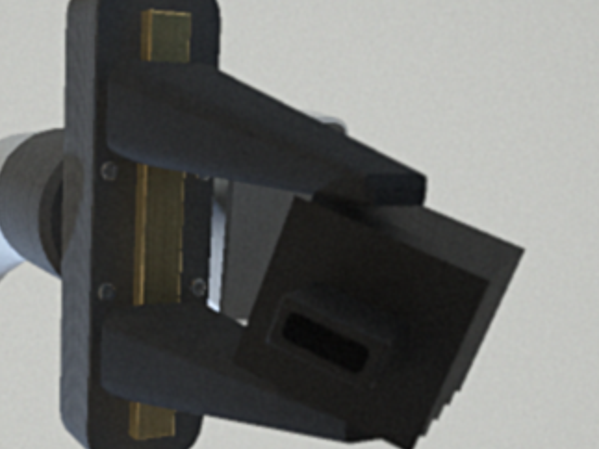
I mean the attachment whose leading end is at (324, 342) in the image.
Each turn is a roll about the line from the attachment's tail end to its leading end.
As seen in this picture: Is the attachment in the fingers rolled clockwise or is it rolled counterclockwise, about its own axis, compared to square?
clockwise
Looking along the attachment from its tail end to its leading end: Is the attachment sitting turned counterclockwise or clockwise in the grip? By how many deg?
counterclockwise, 17.9°
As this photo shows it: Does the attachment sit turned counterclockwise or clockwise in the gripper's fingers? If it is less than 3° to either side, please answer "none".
clockwise
